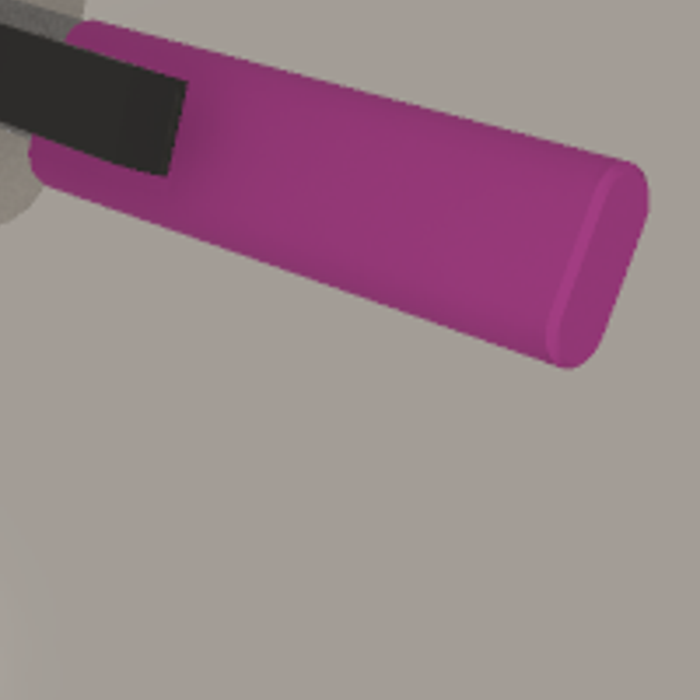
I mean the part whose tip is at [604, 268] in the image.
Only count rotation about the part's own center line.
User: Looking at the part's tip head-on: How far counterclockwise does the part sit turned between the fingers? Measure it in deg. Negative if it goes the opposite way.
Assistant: -9
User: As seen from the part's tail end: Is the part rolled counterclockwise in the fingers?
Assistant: Yes
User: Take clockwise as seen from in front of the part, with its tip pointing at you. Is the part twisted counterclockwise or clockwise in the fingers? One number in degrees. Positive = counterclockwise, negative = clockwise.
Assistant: -9
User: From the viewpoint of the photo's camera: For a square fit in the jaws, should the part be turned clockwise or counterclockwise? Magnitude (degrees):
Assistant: Counterclockwise, 9°
